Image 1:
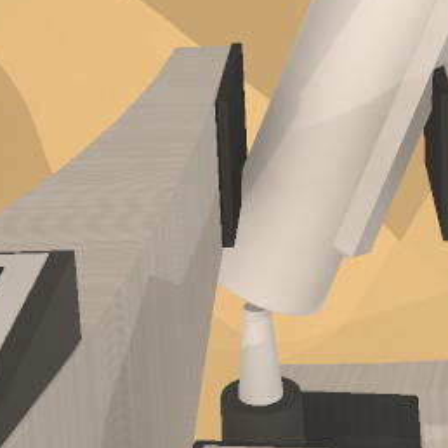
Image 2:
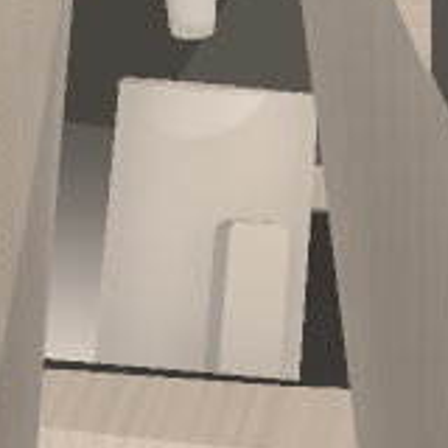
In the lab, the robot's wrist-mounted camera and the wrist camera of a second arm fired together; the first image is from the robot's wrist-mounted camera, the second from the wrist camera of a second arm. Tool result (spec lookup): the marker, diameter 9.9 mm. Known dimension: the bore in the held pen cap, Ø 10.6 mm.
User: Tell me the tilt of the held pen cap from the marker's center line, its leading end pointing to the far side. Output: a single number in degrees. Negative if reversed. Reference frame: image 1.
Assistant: 0

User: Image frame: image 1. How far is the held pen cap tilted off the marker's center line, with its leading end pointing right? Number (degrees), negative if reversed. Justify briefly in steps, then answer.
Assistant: Leading end at (263, 283)
30 mm back along its center line: (370, 28)
If it were straight, that would be at (251, 9)
The difference has a component of 118.0 px right
At about 9.69 px/mm, that's 118.0 / 9.69 = 12.2 mm
Its rear end leans asin(12.2 / 30) = 24° that way, so its leading end points left
So: -24

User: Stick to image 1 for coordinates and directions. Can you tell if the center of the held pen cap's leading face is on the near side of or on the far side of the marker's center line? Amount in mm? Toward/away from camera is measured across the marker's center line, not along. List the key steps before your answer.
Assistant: Image 1: leading end at (263, 283), marker at (256, 306)
Image 2: leading end at (219, 86), marker at (192, 30)
Let g be the gap along the axis, d the offset away from image 1's camera, and s the offset to the right in image 1
s ≈ 0.8 mm
In image 1 it looks 2.3 mm out along the axis: 0.91 g + 0.42 d = 2.3
In image 2 it looks 1.7 mm across the axis (right is positive): -0.96 d - 0.28 s = 1.7
Solving: g = 3.5 mm, d = -2.0 mm
So: 2.0 mm to the near side

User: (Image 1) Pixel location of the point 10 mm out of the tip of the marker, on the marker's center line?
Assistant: (253, 219)

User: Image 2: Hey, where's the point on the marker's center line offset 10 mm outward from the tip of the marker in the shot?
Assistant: (197, 168)

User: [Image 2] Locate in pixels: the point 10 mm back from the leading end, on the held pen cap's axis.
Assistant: (206, 240)

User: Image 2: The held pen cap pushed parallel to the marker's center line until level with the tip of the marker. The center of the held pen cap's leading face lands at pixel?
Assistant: (217, 37)

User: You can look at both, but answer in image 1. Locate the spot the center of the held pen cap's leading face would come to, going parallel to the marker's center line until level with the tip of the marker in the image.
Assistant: (265, 313)

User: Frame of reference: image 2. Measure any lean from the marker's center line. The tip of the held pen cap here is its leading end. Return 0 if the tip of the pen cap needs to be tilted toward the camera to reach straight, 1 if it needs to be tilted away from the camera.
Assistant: 0

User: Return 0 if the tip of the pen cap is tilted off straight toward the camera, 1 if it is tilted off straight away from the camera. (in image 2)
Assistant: 1

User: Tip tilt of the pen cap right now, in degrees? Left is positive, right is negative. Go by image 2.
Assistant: -7°

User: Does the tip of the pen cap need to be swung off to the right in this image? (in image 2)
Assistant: No.
